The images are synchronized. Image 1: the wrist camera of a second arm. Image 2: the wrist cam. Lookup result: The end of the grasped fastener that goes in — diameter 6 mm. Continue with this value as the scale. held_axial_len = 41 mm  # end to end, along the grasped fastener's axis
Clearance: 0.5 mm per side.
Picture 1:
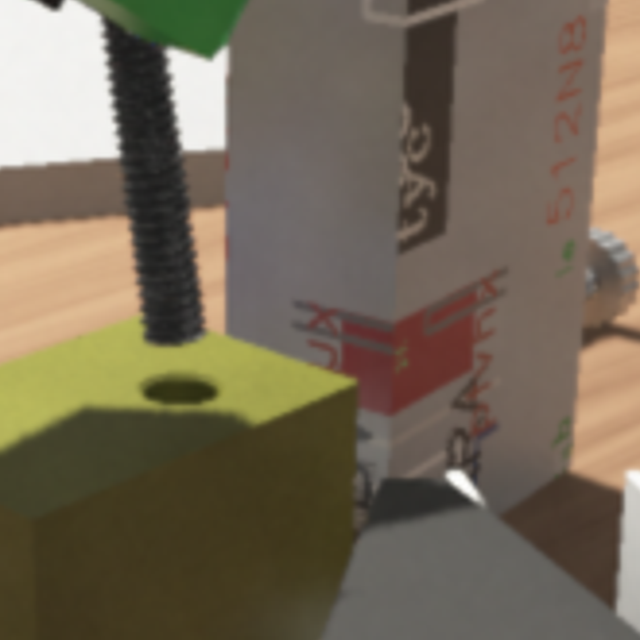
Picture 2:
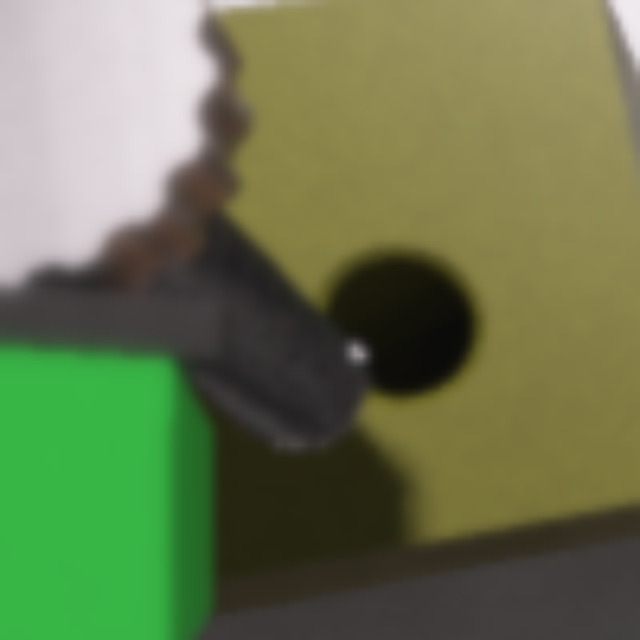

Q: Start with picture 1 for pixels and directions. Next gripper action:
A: Swing the grasped fastener's rear end 7° to the right and 6° toward the viewer, pivoting on its leading end. Move the grasped fastener 4.8 mm away from the viewer. Then slide it straight in.
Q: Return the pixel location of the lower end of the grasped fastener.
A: x=176, y=338
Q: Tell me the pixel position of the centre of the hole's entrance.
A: x=181, y=388
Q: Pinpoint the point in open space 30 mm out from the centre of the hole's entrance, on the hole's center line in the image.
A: x=179, y=68
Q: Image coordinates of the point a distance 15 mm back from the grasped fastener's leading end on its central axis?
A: x=153, y=173
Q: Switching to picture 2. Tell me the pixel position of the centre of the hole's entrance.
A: x=397, y=326
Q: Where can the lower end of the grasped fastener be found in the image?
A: x=302, y=388
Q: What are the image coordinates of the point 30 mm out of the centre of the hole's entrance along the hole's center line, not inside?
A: x=260, y=236
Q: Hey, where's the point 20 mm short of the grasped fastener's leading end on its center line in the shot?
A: x=169, y=262
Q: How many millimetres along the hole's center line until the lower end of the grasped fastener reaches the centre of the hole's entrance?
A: 6.8 mm
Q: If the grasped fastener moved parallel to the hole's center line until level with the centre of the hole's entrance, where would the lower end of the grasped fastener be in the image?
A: x=331, y=401
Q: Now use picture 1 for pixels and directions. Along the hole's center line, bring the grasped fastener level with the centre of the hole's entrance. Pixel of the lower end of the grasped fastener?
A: x=176, y=408
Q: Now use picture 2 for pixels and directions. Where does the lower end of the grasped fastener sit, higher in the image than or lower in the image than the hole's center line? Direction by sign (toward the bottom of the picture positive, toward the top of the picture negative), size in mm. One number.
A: 3.7
